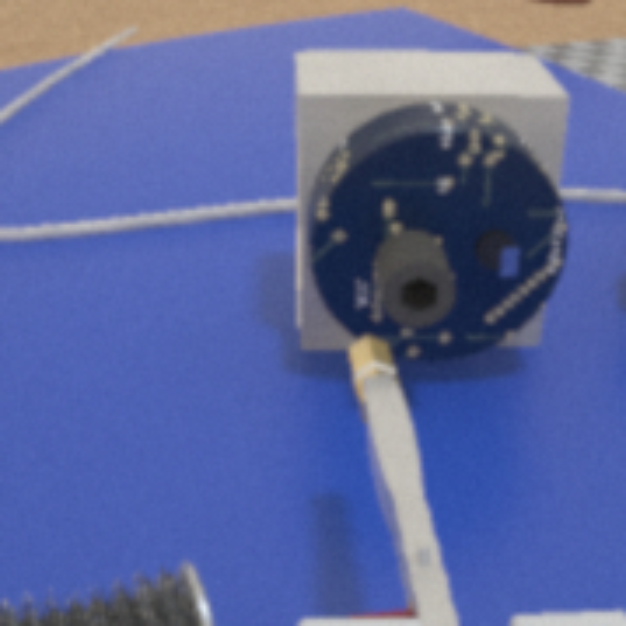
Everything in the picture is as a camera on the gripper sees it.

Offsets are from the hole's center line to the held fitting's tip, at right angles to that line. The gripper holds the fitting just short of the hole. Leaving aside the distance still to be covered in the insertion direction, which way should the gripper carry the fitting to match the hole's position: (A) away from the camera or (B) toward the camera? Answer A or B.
A

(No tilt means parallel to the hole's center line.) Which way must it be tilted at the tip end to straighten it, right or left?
right
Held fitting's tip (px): (368, 353)
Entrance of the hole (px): (418, 295)
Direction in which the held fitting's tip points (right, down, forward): [-0.08, -0.50, 0.86]
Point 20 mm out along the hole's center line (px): (437, 367)
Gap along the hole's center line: 2.28 cm
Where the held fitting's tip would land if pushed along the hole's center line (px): (356, 272)
